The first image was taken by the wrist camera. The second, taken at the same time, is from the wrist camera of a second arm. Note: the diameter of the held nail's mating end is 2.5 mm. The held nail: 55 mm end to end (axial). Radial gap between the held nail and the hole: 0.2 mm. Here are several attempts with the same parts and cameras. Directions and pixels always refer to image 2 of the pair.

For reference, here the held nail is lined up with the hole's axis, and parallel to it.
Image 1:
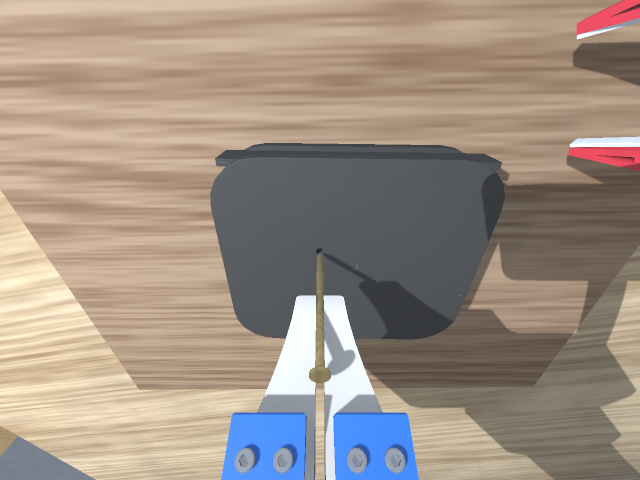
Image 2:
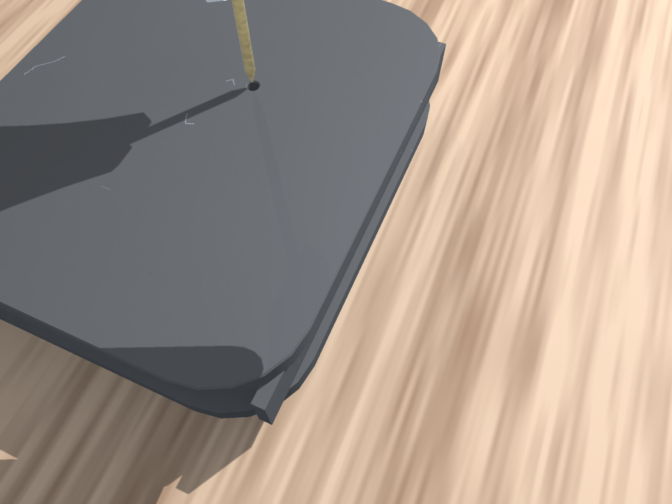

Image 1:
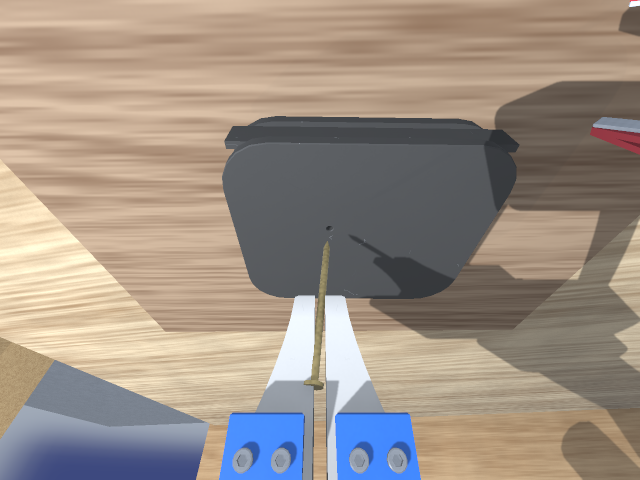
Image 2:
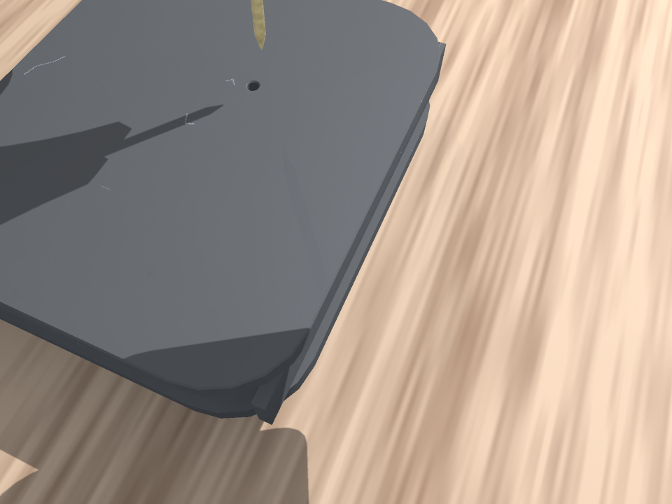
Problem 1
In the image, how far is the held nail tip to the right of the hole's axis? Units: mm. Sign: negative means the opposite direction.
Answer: 3
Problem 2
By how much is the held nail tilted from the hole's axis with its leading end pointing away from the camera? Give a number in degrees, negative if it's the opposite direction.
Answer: -4.6
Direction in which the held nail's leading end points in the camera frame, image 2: [-0.03, 0.56, 0.83]

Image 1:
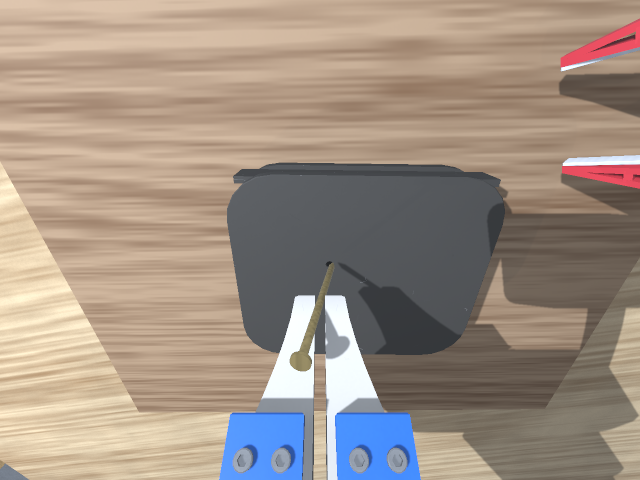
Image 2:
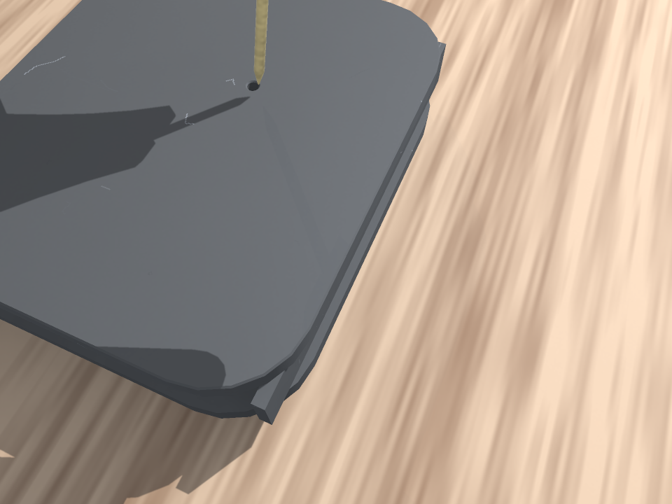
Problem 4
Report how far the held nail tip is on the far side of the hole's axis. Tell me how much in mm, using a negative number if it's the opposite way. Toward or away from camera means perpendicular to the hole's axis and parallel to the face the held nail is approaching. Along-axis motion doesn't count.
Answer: -3
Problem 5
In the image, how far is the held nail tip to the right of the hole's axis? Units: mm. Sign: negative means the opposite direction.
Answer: 1
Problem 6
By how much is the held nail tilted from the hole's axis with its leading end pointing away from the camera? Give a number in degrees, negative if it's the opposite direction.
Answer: -6.7
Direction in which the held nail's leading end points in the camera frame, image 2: [-0.15, 0.60, 0.79]
